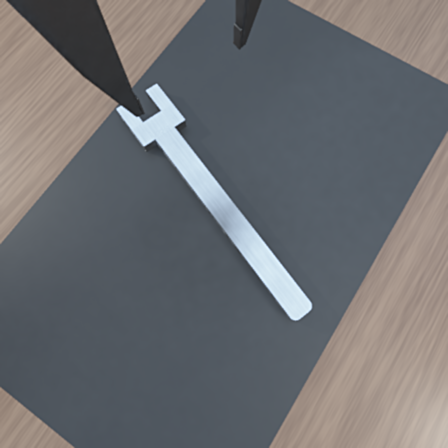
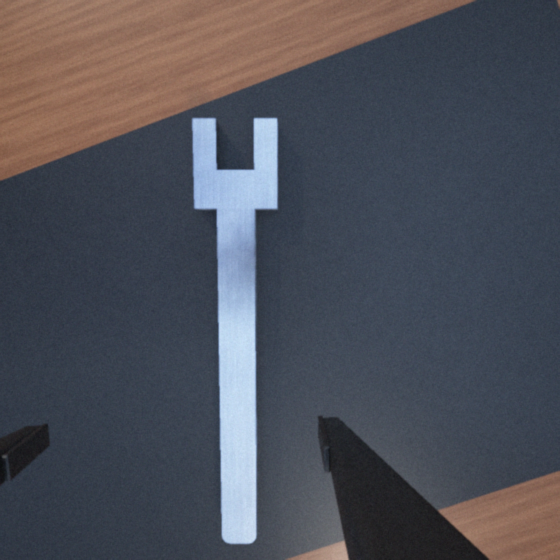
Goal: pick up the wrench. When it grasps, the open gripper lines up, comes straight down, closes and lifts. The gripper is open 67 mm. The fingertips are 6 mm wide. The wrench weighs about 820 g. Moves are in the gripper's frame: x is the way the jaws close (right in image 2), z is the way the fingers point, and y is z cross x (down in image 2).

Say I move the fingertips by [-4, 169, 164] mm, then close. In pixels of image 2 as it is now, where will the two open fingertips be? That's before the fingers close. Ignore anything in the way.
[203, 541] and [296, 539]

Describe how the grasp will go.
The fingers miss it, and close on air.

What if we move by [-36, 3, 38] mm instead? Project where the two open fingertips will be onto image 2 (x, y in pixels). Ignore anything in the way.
[14, 390] and [205, 385]
